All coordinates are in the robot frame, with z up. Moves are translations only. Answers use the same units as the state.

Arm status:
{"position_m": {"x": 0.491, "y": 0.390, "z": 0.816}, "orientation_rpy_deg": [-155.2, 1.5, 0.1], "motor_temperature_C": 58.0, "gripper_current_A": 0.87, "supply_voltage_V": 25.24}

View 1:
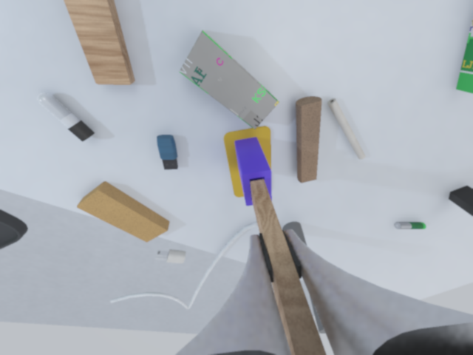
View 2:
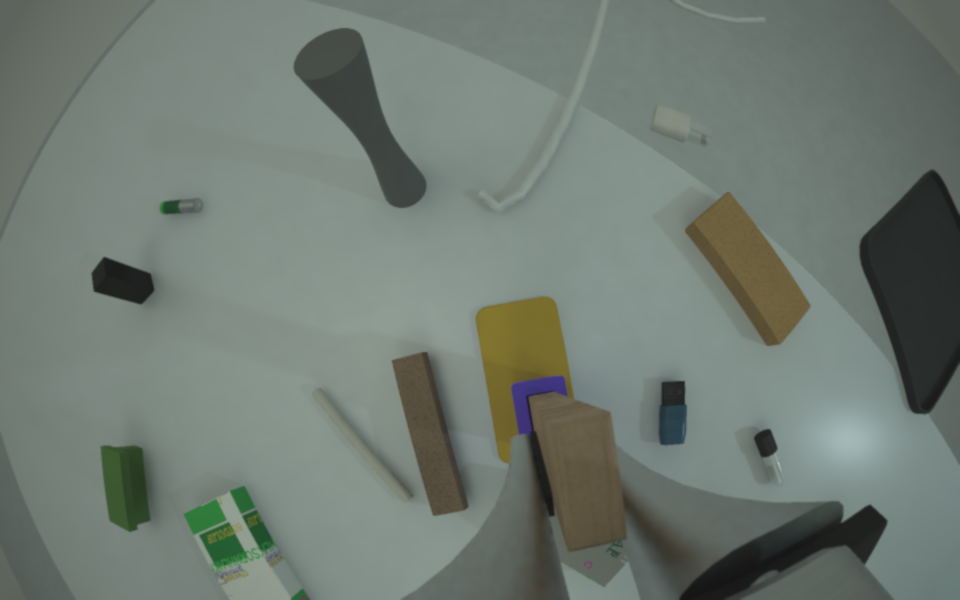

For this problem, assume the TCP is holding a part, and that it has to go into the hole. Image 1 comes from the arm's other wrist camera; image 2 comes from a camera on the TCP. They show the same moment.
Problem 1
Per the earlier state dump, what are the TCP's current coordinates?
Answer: {"x": 0.491, "y": 0.390, "z": 0.816}
